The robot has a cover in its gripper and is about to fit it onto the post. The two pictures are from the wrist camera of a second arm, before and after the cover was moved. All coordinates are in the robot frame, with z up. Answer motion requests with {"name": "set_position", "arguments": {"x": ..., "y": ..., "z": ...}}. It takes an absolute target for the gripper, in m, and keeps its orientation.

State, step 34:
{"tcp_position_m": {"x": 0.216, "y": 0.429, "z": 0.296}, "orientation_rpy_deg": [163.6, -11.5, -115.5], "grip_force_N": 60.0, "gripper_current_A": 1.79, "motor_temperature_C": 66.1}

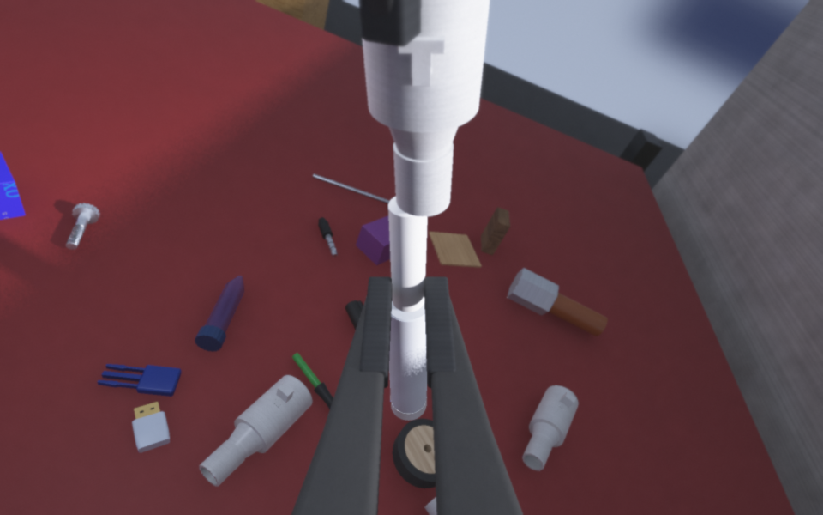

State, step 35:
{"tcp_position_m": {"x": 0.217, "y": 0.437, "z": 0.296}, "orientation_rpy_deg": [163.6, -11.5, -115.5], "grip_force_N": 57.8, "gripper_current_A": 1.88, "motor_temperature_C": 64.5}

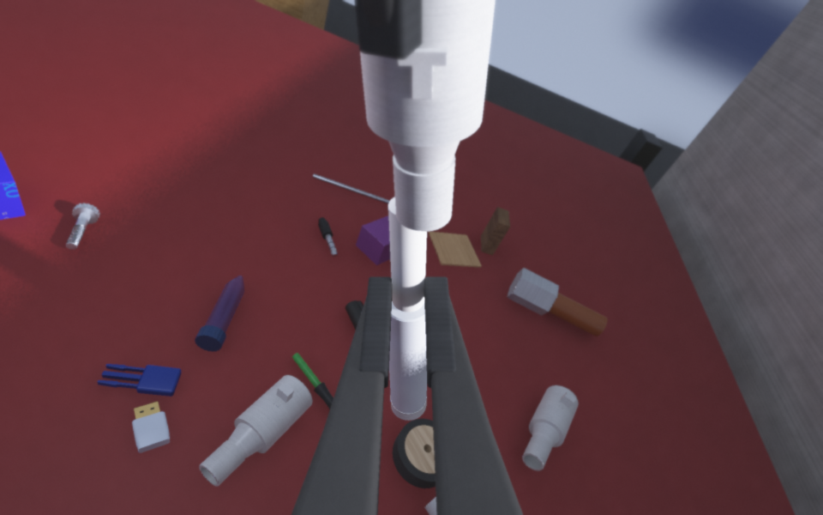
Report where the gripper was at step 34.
{"x": 0.216, "y": 0.429, "z": 0.296}
